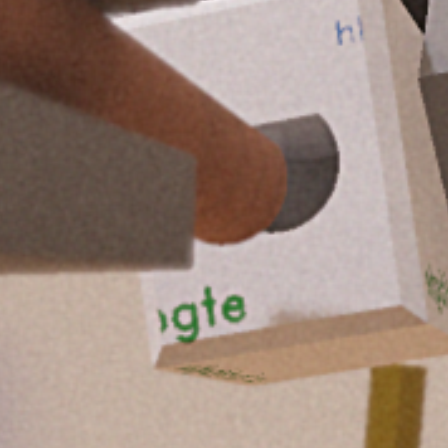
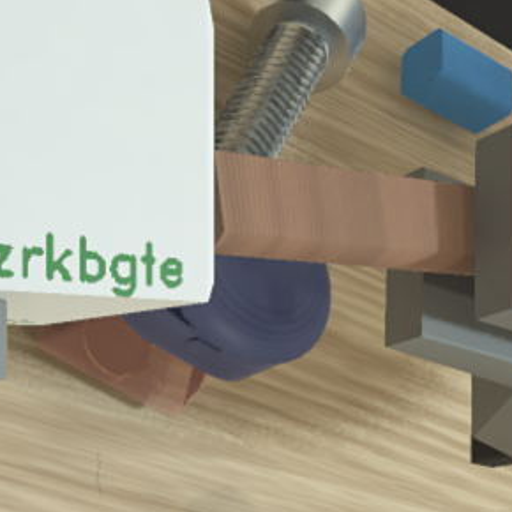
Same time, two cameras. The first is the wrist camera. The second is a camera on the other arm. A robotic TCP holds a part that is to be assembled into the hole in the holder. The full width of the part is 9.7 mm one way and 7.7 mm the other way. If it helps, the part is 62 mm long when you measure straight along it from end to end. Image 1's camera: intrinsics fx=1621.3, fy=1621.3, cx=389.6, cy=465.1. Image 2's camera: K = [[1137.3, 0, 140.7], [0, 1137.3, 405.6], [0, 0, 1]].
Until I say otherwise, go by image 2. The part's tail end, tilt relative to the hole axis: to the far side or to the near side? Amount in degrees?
0°
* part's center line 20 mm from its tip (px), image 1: x=131, y=125
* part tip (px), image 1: x=224, y=181
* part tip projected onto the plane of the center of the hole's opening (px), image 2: x=112, y=190
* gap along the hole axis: 10 mm
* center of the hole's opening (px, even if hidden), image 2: x=127, y=169
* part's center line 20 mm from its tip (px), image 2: x=361, y=218

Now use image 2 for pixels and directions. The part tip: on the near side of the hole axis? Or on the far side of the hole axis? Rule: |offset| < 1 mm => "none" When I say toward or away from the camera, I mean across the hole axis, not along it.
far side

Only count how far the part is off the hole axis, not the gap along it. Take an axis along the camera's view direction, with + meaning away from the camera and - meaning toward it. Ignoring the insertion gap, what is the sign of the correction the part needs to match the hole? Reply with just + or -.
-
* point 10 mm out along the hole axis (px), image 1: x=237, y=140
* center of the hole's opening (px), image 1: x=273, y=164

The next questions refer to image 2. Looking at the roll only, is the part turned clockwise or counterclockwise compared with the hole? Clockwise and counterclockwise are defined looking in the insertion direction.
clockwise

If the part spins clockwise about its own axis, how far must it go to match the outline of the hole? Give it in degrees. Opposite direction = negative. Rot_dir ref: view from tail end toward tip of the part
-12
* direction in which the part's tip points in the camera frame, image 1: [0.19, 0.00, 0.98]
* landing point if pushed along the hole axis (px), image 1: x=260, y=202
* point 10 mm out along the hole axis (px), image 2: x=220, y=180
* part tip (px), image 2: x=202, y=201

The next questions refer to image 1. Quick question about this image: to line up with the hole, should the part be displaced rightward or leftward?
It should be displaced rightward.

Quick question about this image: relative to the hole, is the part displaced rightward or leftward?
It's displaced leftward.
